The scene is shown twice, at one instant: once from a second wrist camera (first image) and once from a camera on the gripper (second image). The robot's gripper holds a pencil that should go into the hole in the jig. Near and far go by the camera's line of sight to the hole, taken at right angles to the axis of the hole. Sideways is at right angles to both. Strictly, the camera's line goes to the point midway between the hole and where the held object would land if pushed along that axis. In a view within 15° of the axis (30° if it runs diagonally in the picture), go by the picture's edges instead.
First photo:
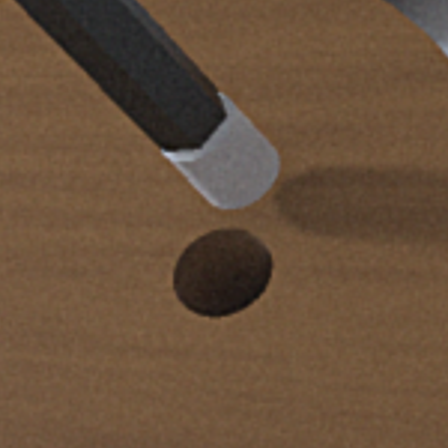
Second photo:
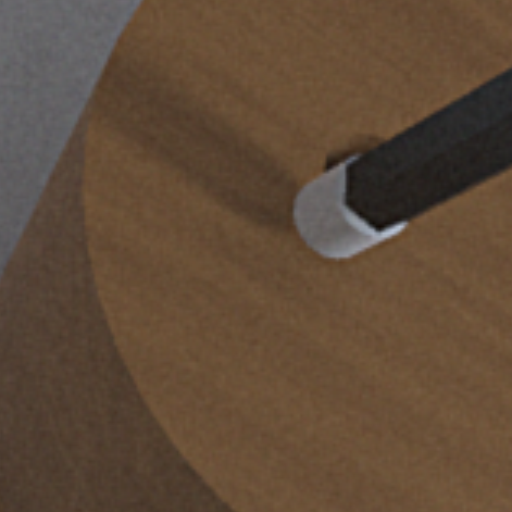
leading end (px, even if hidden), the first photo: x=246, y=179
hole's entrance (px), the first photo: x=222, y=272
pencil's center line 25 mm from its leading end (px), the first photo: x=104, y=29
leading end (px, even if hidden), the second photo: x=327, y=221
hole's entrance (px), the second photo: x=372, y=178
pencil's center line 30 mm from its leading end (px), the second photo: x=489, y=132
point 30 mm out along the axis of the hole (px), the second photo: x=486, y=39
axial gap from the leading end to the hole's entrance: 2.9 mm
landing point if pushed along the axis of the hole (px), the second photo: x=318, y=232
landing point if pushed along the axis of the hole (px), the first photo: x=256, y=195

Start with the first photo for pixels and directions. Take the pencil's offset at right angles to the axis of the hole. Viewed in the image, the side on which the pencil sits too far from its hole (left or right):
Right

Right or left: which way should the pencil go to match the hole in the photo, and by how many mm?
Left, 6.7 mm

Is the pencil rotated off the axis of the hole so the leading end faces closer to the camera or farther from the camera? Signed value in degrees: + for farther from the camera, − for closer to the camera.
-8

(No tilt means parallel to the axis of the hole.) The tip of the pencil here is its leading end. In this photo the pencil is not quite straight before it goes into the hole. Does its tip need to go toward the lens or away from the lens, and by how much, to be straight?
Away from the lens, 8°

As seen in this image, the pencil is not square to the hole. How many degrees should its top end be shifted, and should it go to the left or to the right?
7 degrees, to the right

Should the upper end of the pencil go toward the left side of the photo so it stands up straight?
No

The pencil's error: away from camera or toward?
Away from the camera.

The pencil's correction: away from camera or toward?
Toward the camera.

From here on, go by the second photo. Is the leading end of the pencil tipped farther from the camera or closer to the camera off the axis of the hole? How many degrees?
farther, 1°
